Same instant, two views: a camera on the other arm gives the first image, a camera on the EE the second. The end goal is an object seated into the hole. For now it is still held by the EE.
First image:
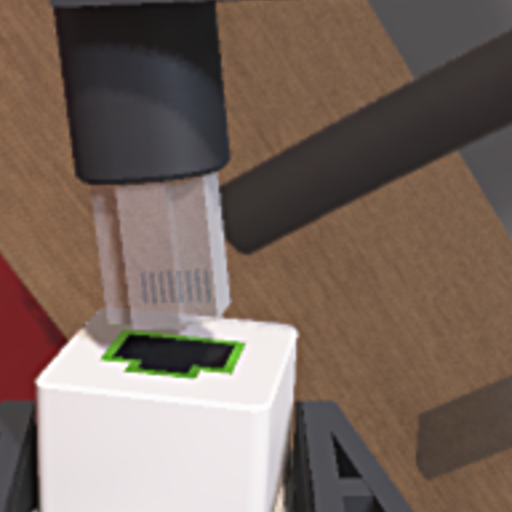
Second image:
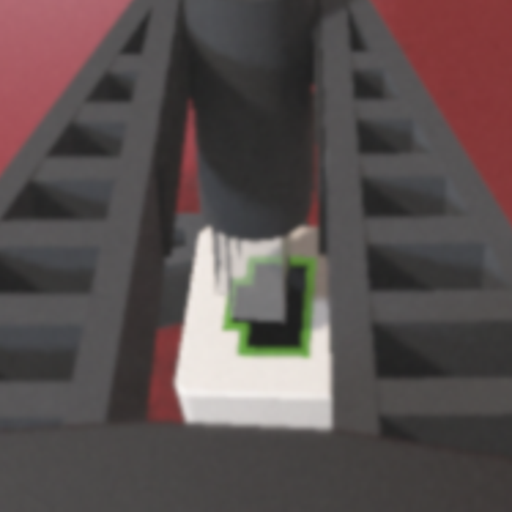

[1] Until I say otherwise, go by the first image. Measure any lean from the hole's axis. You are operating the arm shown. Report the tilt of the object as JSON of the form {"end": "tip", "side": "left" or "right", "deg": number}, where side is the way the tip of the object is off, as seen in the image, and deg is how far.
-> {"end": "tip", "side": "right", "deg": 7}
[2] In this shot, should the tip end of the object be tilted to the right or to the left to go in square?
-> It should be tilted to the left.
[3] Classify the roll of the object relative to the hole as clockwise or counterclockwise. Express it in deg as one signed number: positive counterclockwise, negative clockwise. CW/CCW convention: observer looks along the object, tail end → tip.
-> 0
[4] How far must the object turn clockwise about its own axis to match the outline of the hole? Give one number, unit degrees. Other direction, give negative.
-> 0
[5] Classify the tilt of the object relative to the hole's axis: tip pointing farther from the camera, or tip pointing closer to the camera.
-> closer
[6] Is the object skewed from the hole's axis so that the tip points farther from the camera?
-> no
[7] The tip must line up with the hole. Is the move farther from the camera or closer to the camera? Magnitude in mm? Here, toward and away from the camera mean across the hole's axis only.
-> 1.5 mm farther
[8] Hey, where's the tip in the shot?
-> (170, 315)
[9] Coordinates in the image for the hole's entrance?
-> (174, 351)
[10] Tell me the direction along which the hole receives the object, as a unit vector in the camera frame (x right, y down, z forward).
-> [-0.03, 0.95, 0.32]
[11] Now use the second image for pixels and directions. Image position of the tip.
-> (261, 282)
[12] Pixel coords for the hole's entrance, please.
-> (277, 305)
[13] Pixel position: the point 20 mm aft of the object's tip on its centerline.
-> (256, 163)
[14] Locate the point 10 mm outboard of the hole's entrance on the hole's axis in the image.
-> (270, 258)
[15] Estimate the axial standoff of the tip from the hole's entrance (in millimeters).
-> 4.6
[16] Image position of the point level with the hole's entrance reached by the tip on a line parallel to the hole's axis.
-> (265, 303)
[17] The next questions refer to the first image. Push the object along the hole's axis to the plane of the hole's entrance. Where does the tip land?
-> (169, 356)
